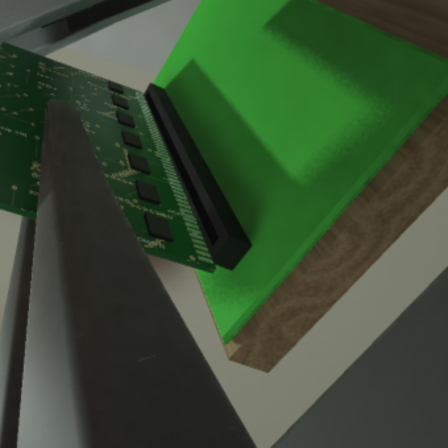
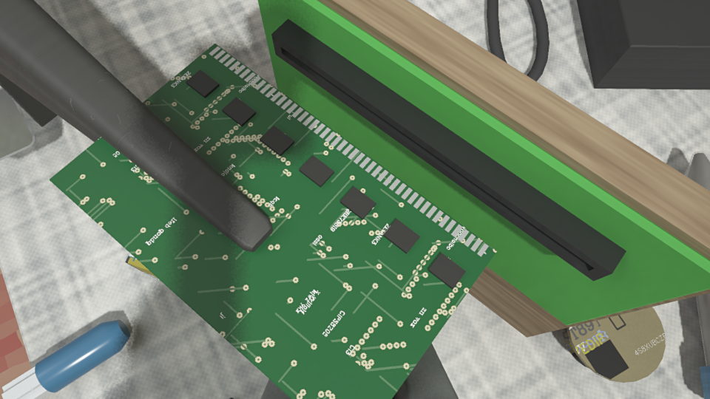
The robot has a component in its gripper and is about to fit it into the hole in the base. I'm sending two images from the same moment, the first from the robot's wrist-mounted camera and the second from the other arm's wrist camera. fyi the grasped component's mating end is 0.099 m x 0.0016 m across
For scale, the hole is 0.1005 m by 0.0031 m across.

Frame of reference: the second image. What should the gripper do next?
Tilt the component's tail end 4 degrees further from the camera, pivoting on its leading end. Move the component 17.5 mm to the right and 8.7 mm nearer to the camera. Then guide it straight in.
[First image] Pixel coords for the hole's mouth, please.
(172, 148)
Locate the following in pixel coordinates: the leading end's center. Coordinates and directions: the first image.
(167, 157)
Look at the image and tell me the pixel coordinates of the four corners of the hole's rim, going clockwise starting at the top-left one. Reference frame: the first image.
(148, 91), (217, 234), (211, 243), (145, 97)
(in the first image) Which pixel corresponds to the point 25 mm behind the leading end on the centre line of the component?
(93, 131)
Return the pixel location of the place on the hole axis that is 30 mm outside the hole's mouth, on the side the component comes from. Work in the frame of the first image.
(95, 116)
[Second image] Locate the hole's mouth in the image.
(423, 150)
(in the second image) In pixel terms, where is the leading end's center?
(345, 140)
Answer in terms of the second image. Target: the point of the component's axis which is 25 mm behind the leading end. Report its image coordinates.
(284, 204)
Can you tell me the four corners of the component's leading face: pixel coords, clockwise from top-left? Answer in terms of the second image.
(221, 47), (488, 244), (486, 246), (222, 51)
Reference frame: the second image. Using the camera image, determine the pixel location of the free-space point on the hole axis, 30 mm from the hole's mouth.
(351, 235)
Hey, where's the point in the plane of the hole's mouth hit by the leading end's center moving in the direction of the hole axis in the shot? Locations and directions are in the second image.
(365, 118)
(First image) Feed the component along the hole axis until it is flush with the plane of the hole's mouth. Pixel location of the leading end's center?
(192, 167)
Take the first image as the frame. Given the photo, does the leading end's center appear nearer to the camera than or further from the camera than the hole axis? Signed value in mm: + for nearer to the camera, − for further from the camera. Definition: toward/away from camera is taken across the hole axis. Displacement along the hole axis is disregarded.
+19.4
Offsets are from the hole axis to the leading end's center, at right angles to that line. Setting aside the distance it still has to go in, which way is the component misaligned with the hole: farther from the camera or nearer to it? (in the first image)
Nearer
